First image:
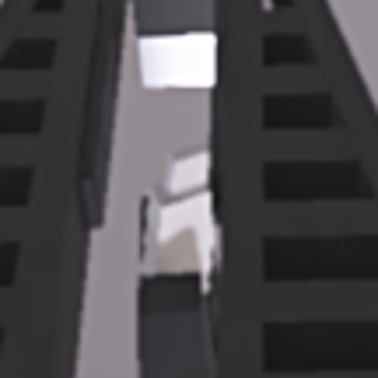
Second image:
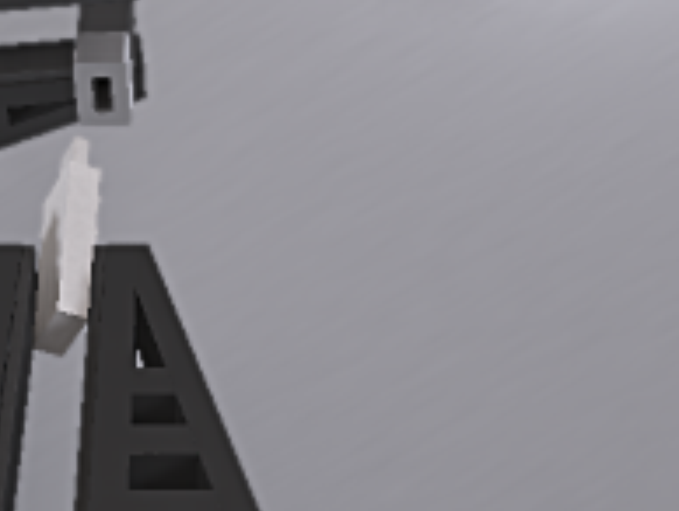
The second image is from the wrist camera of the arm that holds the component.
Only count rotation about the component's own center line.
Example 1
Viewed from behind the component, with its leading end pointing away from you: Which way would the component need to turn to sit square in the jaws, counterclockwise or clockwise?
counterclockwise
